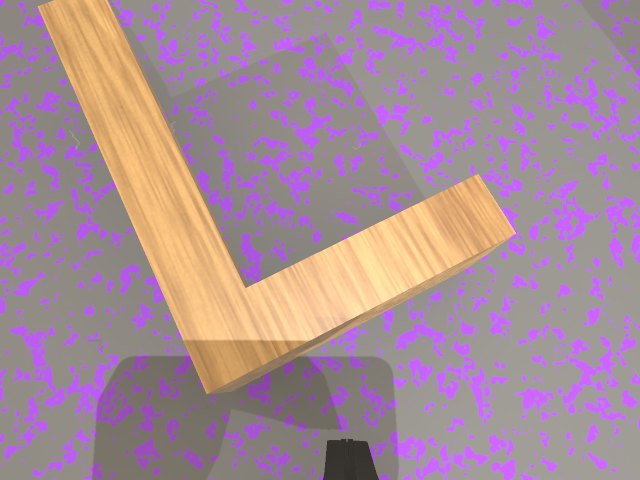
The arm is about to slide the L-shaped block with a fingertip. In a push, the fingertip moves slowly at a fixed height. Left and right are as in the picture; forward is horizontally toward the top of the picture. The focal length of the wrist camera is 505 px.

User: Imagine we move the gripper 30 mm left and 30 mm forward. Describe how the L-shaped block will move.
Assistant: It slides, and turns clockwise by about 15° (seen from above).
